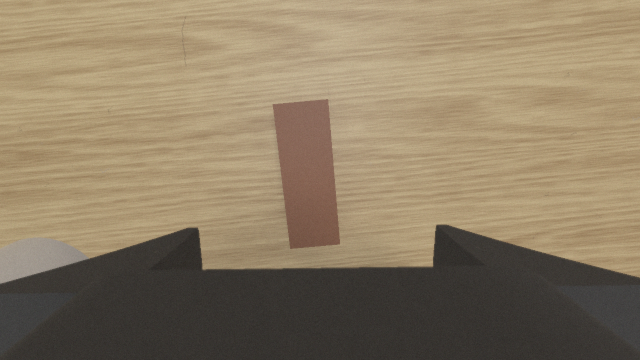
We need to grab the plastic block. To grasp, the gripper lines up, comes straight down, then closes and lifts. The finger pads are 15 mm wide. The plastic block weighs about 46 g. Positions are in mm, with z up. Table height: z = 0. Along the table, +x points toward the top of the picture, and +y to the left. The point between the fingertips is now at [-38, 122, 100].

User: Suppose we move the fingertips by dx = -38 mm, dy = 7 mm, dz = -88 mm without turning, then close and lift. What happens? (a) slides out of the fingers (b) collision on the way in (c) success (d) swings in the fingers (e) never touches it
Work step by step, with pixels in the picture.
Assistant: Open fingertips: [242, 242] and [369, 241]
Their height above the table: 12 mm
Way in: clear.
The fingers overlap it by 8 mm from their tips.
Width at the pads: 29 mm
Once gripped, the pads press on it head-on.
Weight: about 46 g
Center of mass: [308, 174], 40 mm horizontally from the middle of where it's gripped
The pads can hold that.
Answer: c
